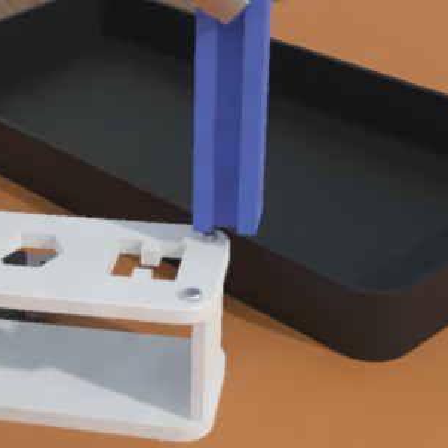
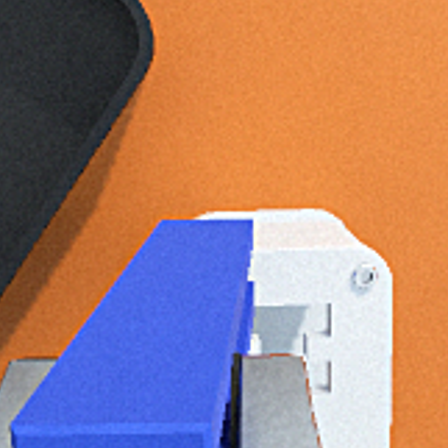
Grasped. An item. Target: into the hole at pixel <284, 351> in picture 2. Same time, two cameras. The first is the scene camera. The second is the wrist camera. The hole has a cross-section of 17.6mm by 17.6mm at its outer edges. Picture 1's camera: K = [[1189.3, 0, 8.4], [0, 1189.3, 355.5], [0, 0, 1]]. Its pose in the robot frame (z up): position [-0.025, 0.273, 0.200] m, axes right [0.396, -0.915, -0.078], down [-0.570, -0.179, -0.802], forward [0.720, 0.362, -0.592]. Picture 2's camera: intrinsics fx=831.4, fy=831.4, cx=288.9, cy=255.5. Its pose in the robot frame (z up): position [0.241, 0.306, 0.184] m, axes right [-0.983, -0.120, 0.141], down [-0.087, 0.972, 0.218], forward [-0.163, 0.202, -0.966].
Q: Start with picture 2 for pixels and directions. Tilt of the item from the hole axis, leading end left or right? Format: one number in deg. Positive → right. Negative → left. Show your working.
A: Leading end at (209, 262)
50 mm back along its center line: (168, 372)
If it were straight, that would be at (230, 362)
The difference has a component of 62.0 px left
At about 8.92 px/mm, that's 62.0 / 8.92 = 7.0 mm
Its tail end leans asin(7.0 / 50) = 8° that way, so its leading end points right
Answer: 8

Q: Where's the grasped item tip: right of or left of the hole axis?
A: left

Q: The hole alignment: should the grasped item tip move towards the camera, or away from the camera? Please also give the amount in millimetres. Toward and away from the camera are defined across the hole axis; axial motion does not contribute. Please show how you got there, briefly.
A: Picture 2: leading end at (209, 262), hole at (284, 351)
Picture 1: leading end at (227, 223), hole at (146, 259)
Let g be the gap along the axis, d the offset away from picture 2's camera, and s the offset to the right in picture 2
s ≈ -7.6 mm
In picture 2 it looks -18.9 mm out along the axis: 0.35 g + 0.93 d + 0.07 s = -18.9
In picture 1 it looks 8.6 mm out along the axis: 0.85 g - 0.05 d - 0.53 s = 8.6
Solving: g = 4.1 mm, d = -21.3 mm
Answer: away, 21.3 mm

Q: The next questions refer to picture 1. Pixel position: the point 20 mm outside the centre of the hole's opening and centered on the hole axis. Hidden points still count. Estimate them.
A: (145, 188)

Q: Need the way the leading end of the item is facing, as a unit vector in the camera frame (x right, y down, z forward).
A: [0.06, 0.88, 0.48]

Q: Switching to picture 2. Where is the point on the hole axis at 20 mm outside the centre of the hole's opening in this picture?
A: (301, 392)

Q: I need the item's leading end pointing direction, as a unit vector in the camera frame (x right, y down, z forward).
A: [0.00, -0.24, 0.97]

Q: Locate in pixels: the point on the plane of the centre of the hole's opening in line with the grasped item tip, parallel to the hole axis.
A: (208, 257)

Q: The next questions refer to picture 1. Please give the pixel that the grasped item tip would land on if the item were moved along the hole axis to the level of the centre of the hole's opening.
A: (227, 237)
